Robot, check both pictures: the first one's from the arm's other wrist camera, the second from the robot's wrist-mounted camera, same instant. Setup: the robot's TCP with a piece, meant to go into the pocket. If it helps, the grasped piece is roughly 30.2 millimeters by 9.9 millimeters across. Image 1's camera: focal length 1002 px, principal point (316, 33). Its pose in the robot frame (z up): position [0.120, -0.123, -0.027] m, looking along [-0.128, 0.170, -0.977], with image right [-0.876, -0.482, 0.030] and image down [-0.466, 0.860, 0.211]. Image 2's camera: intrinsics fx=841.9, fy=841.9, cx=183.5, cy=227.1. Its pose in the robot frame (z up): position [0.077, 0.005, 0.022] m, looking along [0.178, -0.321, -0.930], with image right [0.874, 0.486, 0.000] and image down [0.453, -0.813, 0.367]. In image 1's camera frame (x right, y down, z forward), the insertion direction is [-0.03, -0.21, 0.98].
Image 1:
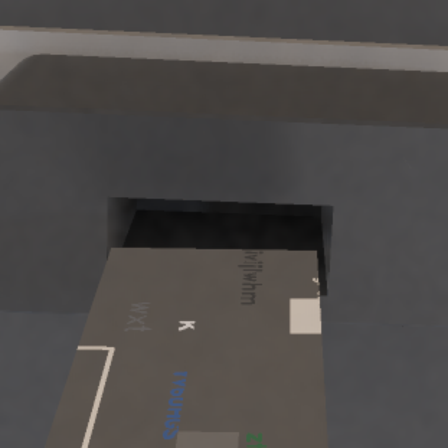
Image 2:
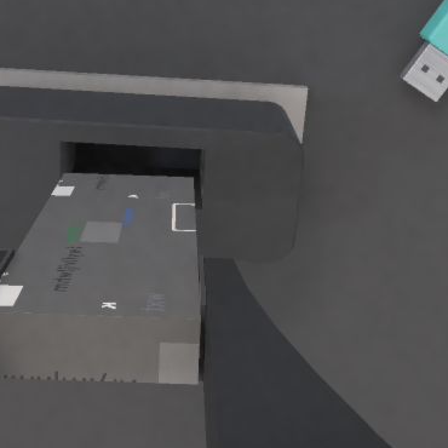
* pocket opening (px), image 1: (219, 247)
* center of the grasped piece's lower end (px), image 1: (214, 278)
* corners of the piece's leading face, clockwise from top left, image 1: (111, 247), (316, 250), (314, 309), (113, 306)
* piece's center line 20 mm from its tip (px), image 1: (203, 360)
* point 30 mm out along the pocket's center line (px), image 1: (204, 342)
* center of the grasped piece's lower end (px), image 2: (128, 195)
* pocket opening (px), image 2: (132, 175)
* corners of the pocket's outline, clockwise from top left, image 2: (60, 141), (206, 149), (201, 209), (59, 201)
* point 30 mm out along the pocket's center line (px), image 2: (124, 218)
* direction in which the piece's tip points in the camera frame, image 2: [0.00, -0.28, 0.96]
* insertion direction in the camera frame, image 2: [0.00, -0.37, 0.93]
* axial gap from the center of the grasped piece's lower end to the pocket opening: 12.8 mm
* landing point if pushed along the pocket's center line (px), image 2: (131, 178)
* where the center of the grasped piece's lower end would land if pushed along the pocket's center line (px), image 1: (219, 243)

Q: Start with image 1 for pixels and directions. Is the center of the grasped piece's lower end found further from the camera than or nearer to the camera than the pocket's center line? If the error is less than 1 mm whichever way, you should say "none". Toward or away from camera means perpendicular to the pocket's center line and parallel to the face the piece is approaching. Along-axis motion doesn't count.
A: none

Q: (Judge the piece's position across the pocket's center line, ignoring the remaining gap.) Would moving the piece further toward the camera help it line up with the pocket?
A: No

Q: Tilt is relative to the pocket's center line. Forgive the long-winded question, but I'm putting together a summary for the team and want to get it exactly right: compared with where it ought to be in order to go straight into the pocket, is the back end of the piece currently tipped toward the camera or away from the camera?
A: Away

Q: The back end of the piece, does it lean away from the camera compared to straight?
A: Yes
